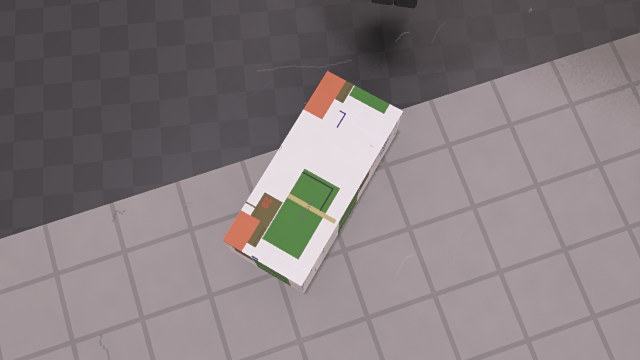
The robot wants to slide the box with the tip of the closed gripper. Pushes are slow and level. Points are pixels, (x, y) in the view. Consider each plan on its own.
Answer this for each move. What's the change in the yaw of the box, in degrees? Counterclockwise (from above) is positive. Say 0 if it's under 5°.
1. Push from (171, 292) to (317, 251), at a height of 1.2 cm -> 27
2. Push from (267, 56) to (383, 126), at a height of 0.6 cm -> -39
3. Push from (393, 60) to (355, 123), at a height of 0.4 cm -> 0
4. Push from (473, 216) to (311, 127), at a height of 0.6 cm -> 49
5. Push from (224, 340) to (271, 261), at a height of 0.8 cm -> 0
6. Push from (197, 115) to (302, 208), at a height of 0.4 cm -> 29
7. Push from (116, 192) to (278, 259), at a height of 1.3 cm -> 32
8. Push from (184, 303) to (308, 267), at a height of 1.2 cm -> 22
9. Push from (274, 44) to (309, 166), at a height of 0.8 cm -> -24
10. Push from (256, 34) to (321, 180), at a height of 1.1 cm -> -32
